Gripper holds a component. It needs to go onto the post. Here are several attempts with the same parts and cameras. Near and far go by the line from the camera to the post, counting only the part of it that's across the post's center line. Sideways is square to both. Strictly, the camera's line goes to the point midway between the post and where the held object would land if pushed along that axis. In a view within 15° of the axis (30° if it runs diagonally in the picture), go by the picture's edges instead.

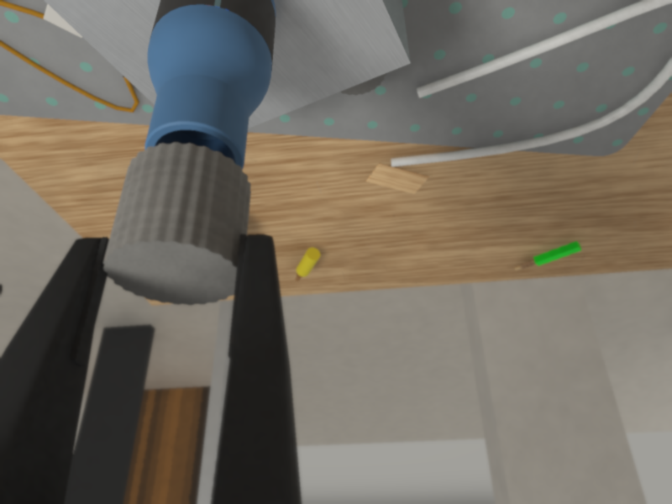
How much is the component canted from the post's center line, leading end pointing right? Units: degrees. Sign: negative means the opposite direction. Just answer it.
0
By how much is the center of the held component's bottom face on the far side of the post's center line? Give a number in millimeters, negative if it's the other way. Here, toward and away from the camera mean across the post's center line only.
0.0
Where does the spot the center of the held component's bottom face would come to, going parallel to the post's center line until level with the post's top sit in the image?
(195, 158)

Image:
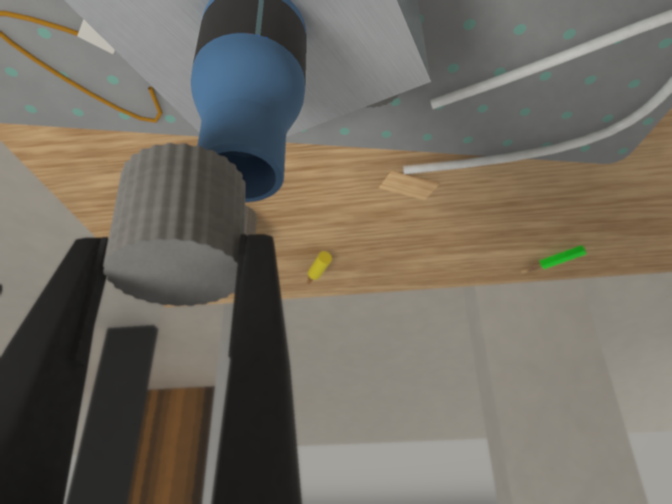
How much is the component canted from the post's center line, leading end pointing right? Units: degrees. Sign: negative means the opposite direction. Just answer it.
-3
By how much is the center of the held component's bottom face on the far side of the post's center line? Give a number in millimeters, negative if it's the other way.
-7.2
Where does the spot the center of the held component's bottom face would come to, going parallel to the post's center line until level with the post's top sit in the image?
(191, 151)

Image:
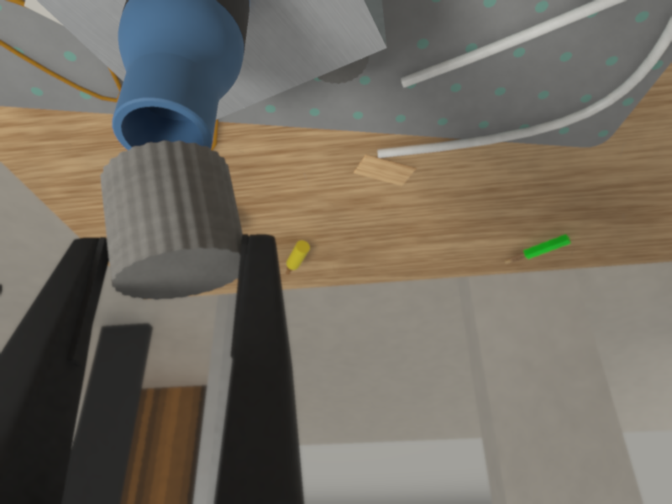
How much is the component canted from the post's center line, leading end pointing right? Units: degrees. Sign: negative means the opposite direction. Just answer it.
-17
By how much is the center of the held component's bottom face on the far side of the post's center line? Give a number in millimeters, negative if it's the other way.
-2.3
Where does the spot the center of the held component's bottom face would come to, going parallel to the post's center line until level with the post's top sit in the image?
(176, 134)

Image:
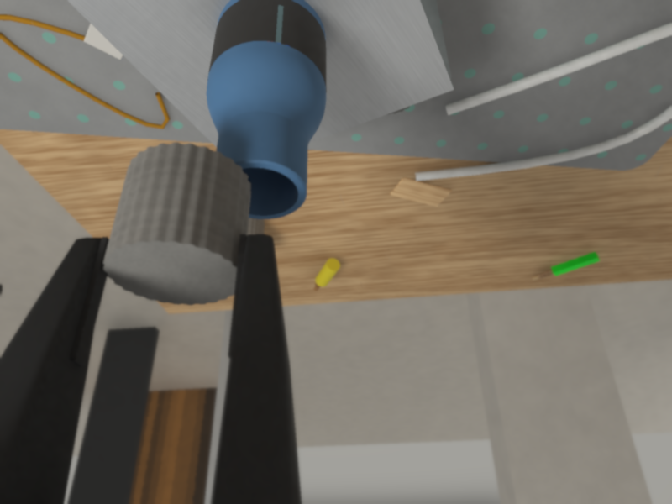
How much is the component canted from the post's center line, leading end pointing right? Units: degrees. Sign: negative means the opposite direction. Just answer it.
0
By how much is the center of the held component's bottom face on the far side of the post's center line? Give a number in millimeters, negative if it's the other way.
-2.5
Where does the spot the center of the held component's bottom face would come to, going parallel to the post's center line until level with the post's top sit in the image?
(192, 177)

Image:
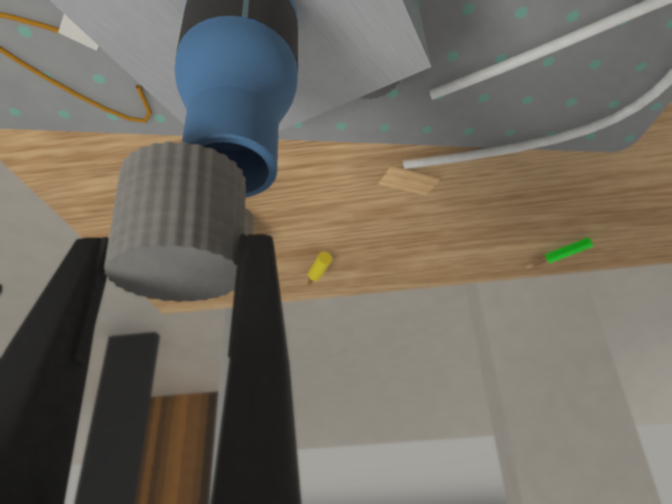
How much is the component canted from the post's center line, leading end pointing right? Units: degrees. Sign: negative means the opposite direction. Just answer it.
-3
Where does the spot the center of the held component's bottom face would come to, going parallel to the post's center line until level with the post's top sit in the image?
(187, 164)

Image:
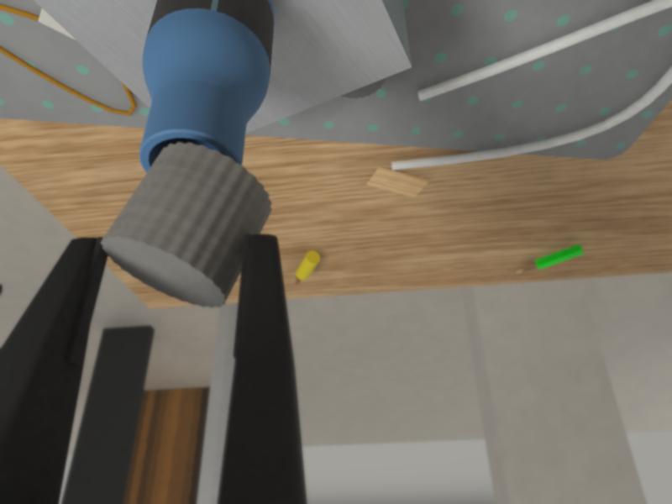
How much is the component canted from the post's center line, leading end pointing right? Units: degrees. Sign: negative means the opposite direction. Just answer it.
19
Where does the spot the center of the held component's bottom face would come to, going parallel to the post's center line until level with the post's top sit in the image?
(218, 168)

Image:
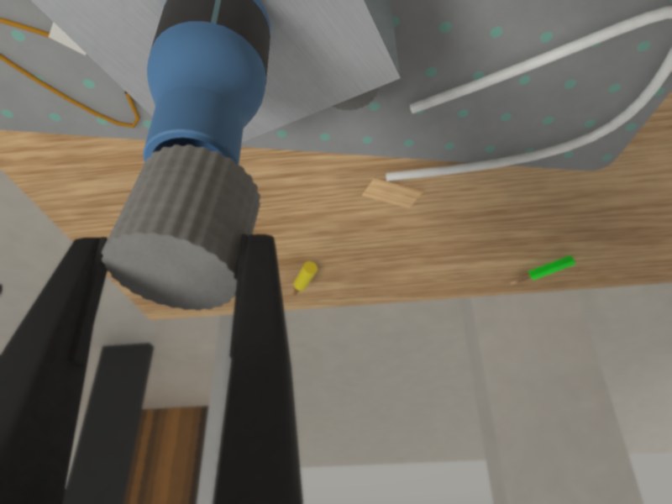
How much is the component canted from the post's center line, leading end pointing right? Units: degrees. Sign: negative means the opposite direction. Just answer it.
8
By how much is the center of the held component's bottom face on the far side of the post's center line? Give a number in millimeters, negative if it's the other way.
-5.1
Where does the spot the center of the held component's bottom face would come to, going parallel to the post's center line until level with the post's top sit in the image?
(207, 156)

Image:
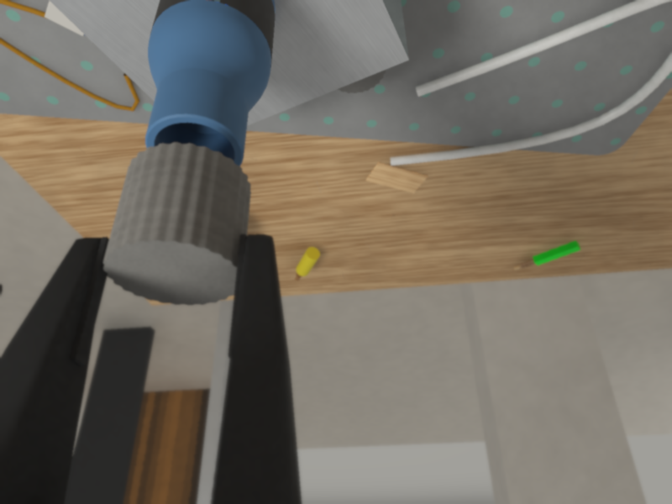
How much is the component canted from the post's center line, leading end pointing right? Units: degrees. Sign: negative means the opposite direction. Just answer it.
0
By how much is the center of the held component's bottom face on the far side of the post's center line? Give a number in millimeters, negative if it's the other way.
0.1
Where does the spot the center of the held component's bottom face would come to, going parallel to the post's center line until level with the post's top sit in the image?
(196, 152)
